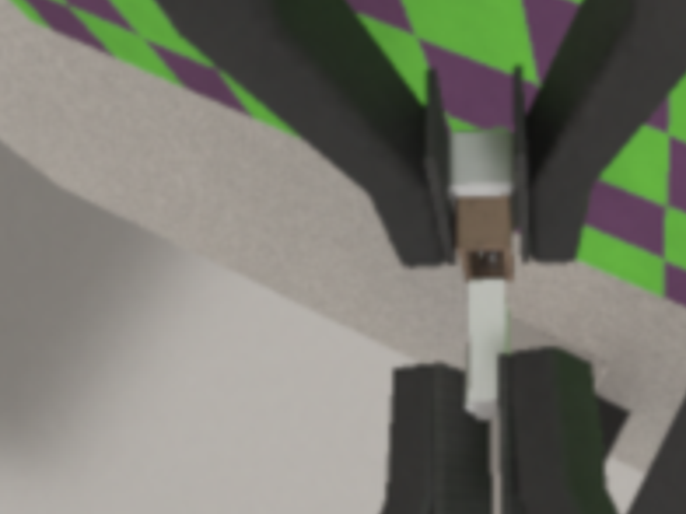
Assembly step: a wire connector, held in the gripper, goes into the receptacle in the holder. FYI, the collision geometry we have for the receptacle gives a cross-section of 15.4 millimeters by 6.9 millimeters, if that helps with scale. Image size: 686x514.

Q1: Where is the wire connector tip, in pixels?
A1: x=489, y=292

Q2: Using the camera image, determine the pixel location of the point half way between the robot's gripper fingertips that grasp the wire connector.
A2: x=493, y=366

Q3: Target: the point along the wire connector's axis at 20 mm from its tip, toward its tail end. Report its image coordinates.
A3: x=491, y=393

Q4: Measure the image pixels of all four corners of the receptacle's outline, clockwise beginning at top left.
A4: x=465, y=250, x=503, y=249, x=507, y=279, x=472, y=280

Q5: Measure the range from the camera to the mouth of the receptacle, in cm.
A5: 16.9 cm

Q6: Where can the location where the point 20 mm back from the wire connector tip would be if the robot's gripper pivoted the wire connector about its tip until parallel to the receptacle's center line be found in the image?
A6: x=491, y=393

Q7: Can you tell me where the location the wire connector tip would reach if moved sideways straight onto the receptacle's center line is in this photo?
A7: x=487, y=288

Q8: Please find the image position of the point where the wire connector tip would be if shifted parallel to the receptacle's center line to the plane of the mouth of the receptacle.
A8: x=488, y=270

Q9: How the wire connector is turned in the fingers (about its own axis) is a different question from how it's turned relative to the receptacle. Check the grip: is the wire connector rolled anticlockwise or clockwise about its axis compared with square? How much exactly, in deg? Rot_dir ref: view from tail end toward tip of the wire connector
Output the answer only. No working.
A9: Clockwise, 24.1°

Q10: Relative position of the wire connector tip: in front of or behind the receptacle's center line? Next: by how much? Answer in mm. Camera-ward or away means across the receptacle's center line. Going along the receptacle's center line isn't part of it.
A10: Behind, 2.5 mm
